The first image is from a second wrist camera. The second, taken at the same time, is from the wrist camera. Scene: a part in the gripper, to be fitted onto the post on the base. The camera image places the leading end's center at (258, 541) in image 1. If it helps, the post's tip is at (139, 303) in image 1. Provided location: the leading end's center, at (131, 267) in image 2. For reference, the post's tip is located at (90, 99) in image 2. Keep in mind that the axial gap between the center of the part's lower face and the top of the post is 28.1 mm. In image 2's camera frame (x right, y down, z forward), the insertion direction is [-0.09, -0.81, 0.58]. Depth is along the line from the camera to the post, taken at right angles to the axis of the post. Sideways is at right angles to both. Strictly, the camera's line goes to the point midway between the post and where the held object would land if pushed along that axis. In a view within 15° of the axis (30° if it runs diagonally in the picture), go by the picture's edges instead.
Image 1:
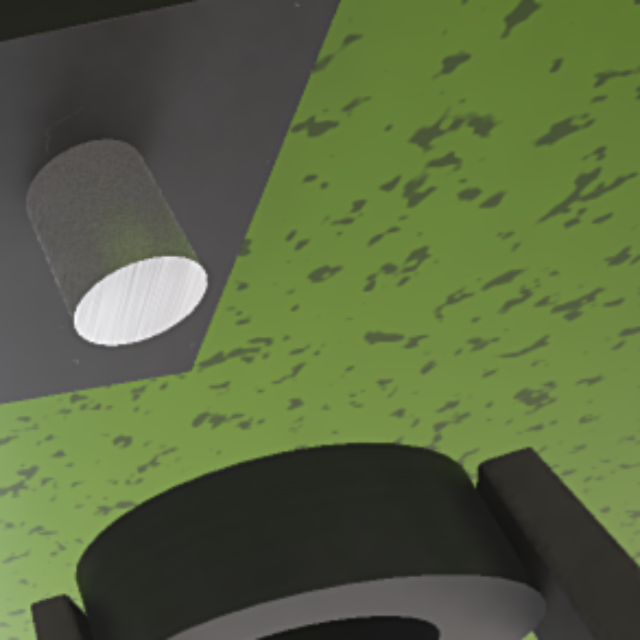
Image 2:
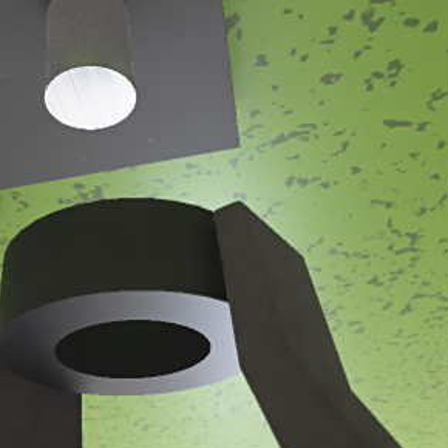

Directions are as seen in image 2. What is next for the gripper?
Tilt the part's tail end 2.5 degrees right, pivoting on its leading end. Move the part 4.9 mm left and 5.9 mm to the near side. Then push it straight on.
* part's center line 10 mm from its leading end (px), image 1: (298, 633)
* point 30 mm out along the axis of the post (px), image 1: (250, 532)
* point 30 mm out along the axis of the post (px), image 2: (96, 261)
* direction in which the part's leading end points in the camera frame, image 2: [-0.04, -0.81, 0.58]
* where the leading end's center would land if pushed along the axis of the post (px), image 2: (121, 121)
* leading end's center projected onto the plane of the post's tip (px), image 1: (158, 335)
